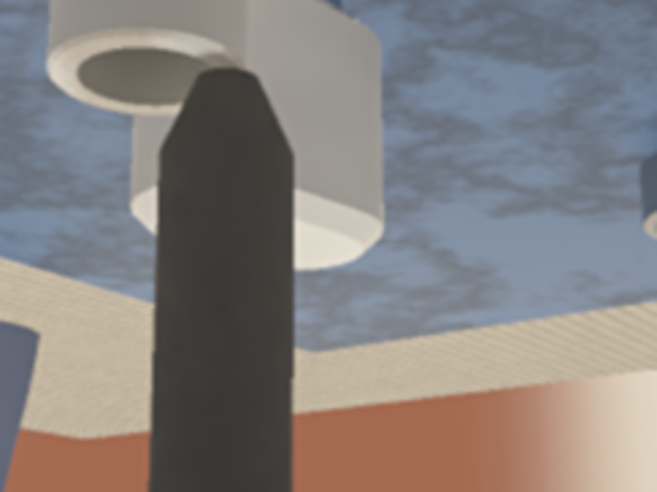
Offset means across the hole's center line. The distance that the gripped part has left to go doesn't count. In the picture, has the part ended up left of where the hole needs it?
No
